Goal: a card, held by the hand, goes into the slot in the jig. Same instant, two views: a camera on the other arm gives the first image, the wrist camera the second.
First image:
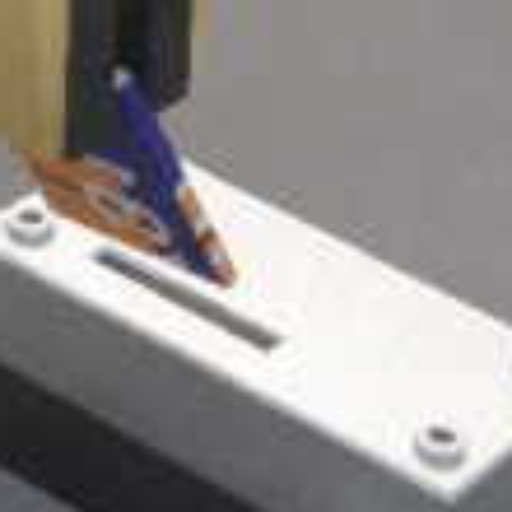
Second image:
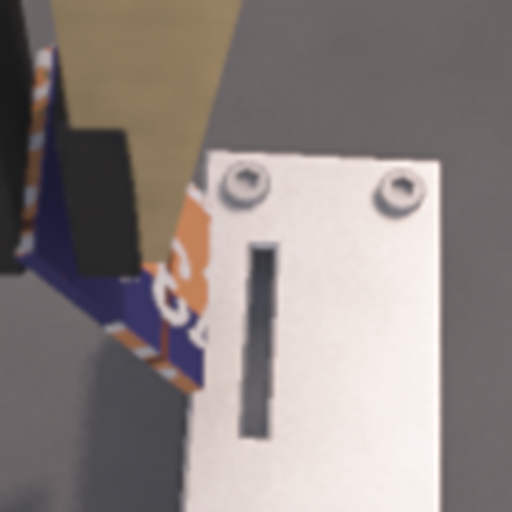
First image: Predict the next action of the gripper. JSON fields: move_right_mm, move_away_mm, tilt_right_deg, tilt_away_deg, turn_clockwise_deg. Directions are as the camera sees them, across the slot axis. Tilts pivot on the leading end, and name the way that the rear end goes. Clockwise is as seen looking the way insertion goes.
{"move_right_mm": 4.6, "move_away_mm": 5.3, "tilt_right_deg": 20, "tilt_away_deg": 23, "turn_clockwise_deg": 2}
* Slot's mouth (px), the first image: (185, 297)
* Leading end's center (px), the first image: (143, 244)
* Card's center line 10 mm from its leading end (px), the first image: (110, 186)
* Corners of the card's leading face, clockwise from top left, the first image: (61, 198), (240, 276), (229, 292), (50, 213)
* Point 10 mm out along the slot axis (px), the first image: (188, 216)
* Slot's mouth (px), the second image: (259, 337)
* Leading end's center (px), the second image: (200, 297)
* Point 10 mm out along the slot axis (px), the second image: (262, 300)
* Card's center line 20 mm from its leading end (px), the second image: (103, 209)
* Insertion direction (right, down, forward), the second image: [0.01, 0.35, 0.94]
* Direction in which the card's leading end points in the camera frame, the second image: [0.51, 0.37, 0.78]
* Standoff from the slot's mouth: 10 mm
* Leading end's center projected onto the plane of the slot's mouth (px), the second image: (200, 332)
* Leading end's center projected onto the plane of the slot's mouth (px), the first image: (141, 322)
